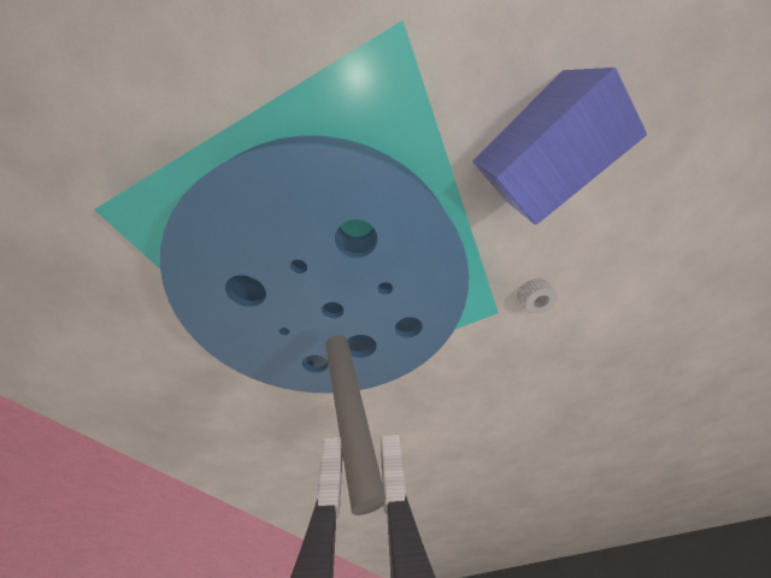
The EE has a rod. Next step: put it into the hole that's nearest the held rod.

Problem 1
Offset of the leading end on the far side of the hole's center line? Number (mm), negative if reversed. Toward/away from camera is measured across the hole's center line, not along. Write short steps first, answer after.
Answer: Leading end at (336, 343), hole at (332, 310)
Gap along the axis ≈ 21.4 mm
Pushed straight in, it lands at (339, 317)
Its miss has a component of 5.6 px away from the camera
Scale that way ≈ 1.31 px/mm
Offset = 5.6 / 1.31 = 4.3 mm
Answer: 4.3
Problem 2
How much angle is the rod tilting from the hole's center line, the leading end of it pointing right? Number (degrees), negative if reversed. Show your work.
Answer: Leading end at (336, 343)
50 mm back along its center line: (354, 434)
If it were straight, that would be at (328, 438)
The difference has a component of 26.4 px right
At about 2.56 px/mm, that's 26.4 / 2.56 = 10.3 mm
Its tail end leans asin(10.3 / 50) = 12° that way, so its leading end points left
Answer: -12
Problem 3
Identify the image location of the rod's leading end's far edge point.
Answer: (335, 351)
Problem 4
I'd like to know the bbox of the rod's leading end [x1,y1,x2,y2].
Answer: [325, 335, 347, 351]
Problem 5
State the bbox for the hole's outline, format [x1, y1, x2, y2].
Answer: [322, 302, 343, 318]
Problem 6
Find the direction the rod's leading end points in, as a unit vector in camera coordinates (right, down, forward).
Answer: [-0.27, -0.56, 0.79]
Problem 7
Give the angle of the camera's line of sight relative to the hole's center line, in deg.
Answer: 40
